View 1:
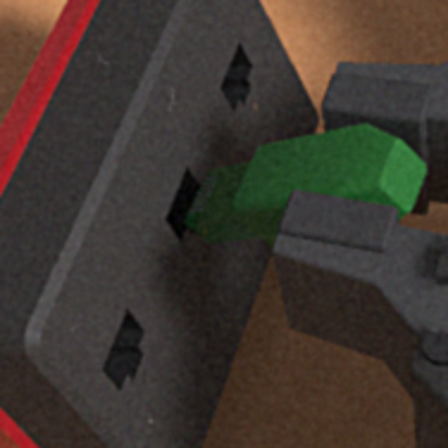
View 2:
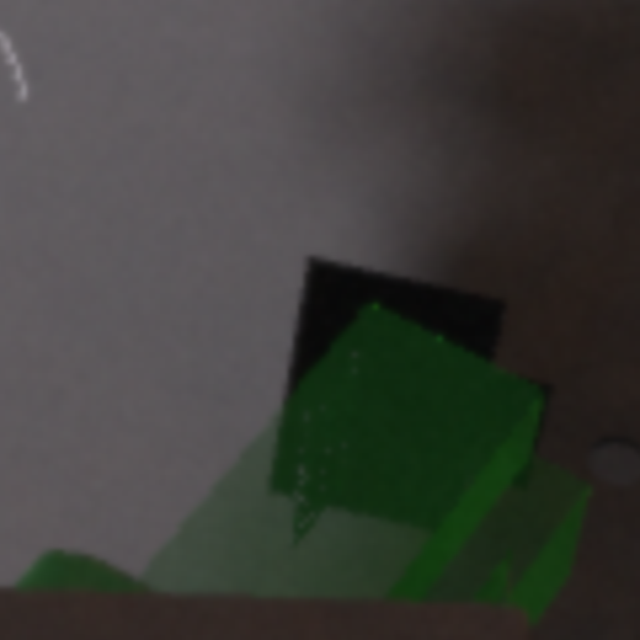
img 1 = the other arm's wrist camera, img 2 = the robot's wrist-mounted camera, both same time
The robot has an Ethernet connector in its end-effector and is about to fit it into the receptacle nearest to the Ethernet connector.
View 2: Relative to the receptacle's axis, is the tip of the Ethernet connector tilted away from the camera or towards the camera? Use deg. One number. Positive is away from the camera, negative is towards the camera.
-6
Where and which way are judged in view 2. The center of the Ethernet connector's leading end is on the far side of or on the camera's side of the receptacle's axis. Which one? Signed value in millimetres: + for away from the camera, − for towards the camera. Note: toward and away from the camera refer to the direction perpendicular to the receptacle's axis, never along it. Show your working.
View 2: tip at [441, 452], receptacle at [382, 400]
View 1: tip at [208, 206], receptacle at [184, 204]
Let g be the gap along the axis, d the offset away from view 2's camera, and s the offset to the right in view 2
s ≈ 2.4 mm
In view 2 it looks 1.2 mm out along the axis: 0.7 g + 0.72 d - 0.01 s = 1.2
In view 1 it looks 4.3 mm out along the axis: 0.86 g - 0.32 d + 0.4 s = 4.3
Solving: g = 3.3 mm, d = -1.5 mm
Answer: -1.5
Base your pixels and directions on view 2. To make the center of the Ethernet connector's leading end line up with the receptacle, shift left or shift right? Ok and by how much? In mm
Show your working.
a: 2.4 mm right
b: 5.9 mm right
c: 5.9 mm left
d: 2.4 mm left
Tip at [441, 452], receptacle at [382, 400]
Gap along the axis ≈ 3.3 mm
Pushed straight in, it lands at [456, 388]
Its miss has a component of 68.4 px right
Scale that way ≈ 28.32 px/mm
Offset = 68.4 / 28.32 = 2.4 mm
Answer: d
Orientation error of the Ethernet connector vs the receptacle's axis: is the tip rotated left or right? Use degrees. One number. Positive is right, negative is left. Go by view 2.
+19
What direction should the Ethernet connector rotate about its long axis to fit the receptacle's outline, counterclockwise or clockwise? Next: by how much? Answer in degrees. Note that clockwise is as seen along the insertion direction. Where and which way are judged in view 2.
clockwise, 1°
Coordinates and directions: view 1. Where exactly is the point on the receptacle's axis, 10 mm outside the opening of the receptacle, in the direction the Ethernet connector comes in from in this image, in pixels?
[234, 205]
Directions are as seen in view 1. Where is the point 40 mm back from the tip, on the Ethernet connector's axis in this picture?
[384, 178]
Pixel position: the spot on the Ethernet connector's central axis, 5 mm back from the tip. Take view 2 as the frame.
[367, 546]
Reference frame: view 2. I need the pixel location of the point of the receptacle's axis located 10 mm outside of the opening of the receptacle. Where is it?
[329, 602]
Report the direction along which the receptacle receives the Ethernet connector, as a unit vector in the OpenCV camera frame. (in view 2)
[0.27, -0.62, 0.73]
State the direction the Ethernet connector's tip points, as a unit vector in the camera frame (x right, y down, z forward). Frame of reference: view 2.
[0.58, -0.58, 0.57]
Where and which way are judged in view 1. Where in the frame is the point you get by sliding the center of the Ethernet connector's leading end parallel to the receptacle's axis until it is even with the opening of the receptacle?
[192, 206]
